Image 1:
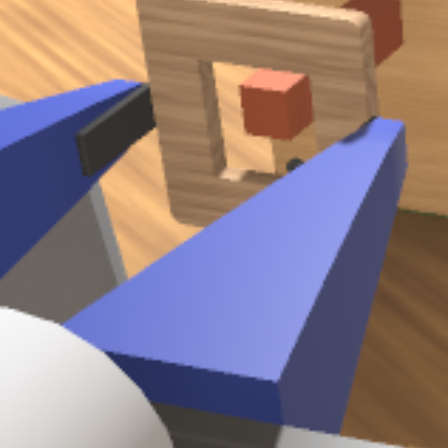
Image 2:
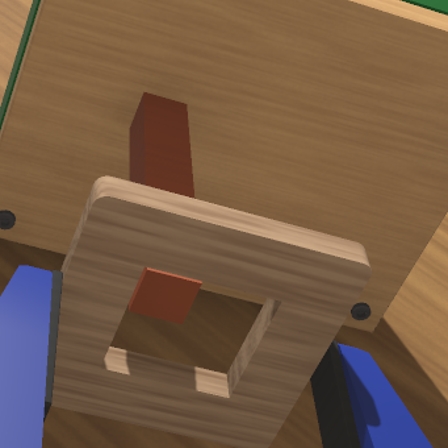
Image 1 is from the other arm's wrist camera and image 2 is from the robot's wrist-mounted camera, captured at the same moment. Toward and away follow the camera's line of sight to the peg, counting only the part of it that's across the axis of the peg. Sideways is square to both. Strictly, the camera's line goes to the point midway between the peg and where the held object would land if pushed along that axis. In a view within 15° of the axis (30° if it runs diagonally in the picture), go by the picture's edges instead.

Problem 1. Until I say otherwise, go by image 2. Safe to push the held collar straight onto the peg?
Yes. It's lined up and straight, so push it straight on.
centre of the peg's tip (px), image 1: (264, 113)
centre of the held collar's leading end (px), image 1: (273, 117)
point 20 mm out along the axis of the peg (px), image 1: (208, 158)
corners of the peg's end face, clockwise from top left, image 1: (238, 85), (284, 91), (290, 141), (245, 134)
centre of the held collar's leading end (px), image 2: (187, 312)
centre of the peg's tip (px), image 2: (165, 297)
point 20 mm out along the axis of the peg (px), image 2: (169, 404)
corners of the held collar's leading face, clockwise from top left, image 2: (97, 171), (369, 244), (261, 429), (20, 374)
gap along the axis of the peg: 2.8 mm
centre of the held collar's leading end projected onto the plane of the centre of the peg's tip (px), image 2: (186, 298)
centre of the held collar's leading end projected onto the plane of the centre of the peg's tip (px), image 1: (280, 111)
